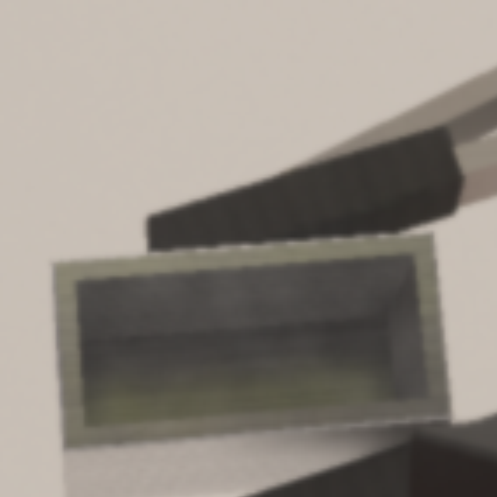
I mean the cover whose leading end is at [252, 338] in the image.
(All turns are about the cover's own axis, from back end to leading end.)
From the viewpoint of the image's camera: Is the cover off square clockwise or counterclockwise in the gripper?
Clockwise
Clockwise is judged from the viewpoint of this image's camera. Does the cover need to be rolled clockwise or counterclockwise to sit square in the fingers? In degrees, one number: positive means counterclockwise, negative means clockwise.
13
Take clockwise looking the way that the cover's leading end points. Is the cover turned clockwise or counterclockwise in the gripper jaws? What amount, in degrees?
13° counterclockwise
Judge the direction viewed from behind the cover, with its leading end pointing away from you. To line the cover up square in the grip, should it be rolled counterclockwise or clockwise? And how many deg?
13° clockwise
